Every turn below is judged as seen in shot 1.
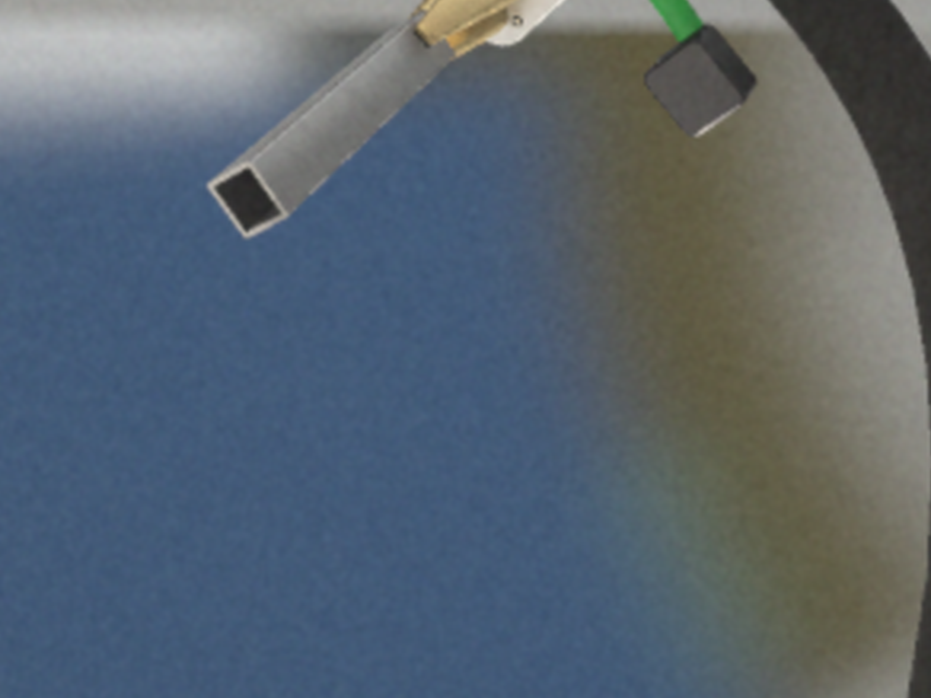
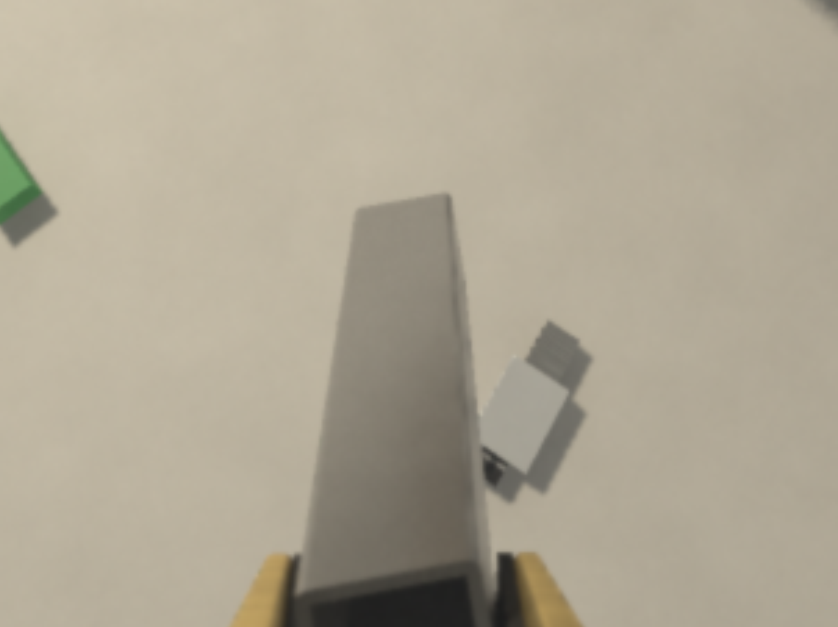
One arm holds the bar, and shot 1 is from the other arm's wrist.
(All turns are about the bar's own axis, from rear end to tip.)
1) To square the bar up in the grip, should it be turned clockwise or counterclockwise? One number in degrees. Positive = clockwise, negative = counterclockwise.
-12
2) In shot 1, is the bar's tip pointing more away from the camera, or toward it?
toward
